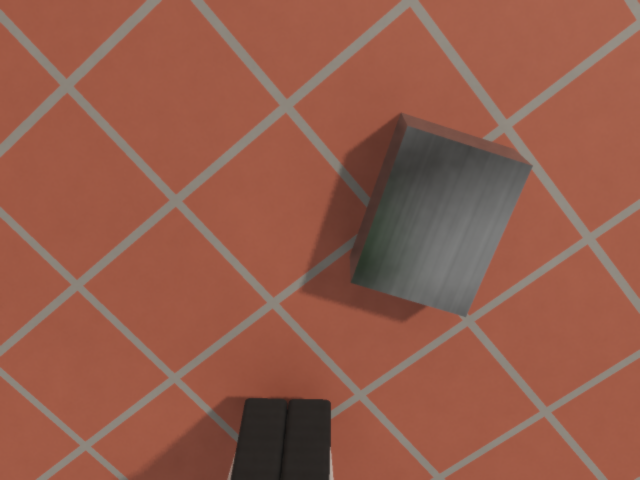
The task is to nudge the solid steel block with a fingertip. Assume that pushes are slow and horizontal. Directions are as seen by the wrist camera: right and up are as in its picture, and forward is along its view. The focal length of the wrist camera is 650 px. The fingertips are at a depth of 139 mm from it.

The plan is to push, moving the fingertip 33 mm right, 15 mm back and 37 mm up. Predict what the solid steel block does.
It slides, and turns counterclockwise by about 20° (seen from above).
